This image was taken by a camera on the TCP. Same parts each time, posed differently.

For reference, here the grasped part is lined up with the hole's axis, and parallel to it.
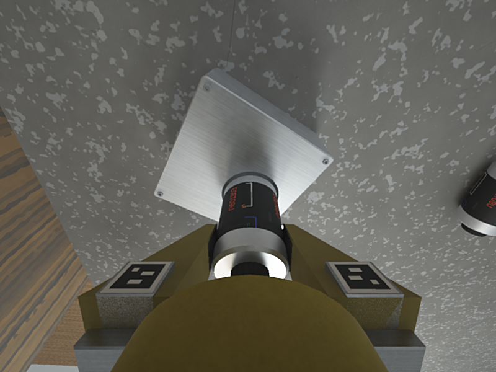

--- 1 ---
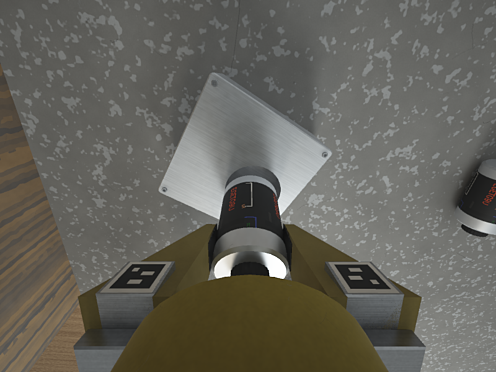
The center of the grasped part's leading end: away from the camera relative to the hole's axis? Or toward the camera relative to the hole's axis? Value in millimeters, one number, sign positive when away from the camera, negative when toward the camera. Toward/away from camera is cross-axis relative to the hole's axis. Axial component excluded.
1
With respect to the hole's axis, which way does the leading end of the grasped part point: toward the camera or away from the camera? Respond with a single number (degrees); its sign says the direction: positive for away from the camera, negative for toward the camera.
-7.0
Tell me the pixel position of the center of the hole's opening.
(252, 191)

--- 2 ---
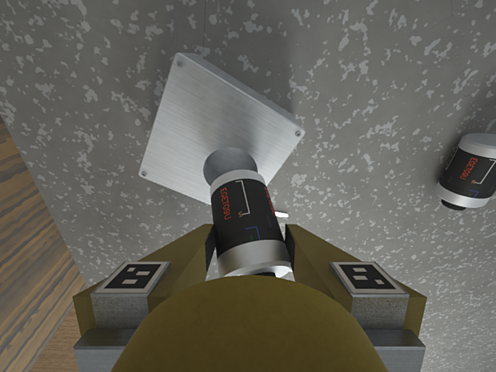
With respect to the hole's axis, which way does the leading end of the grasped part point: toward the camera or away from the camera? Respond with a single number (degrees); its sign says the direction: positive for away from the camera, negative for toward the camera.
-18.0
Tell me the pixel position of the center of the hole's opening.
(230, 172)

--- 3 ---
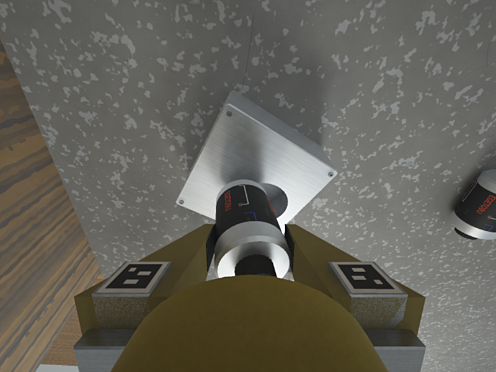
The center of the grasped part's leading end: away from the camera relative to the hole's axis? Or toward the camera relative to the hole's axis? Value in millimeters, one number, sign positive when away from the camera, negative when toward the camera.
-13
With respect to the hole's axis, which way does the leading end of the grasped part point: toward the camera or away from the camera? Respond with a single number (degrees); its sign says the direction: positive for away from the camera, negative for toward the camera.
7.3
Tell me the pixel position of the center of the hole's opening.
(262, 204)

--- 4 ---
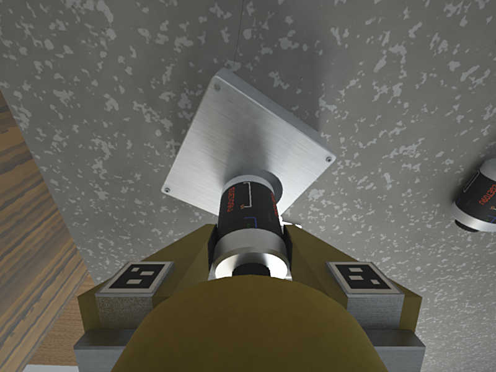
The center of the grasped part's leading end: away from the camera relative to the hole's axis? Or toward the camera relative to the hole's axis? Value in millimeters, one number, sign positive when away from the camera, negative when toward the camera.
-2
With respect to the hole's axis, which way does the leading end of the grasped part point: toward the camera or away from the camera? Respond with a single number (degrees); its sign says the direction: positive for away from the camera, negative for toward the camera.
-0.8
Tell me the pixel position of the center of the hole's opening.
(255, 192)

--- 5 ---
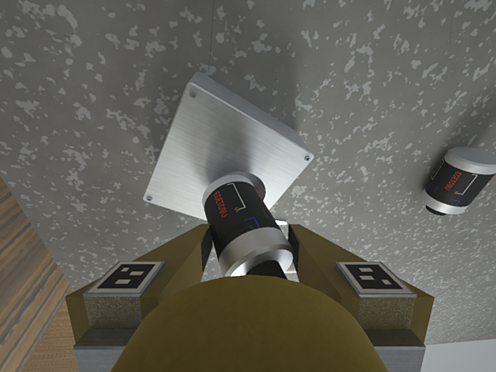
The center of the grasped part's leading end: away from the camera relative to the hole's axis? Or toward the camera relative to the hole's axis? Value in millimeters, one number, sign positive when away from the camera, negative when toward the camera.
-7
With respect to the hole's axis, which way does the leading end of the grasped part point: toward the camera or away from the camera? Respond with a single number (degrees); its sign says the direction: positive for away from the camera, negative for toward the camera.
-2.9
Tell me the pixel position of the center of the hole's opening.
(238, 194)
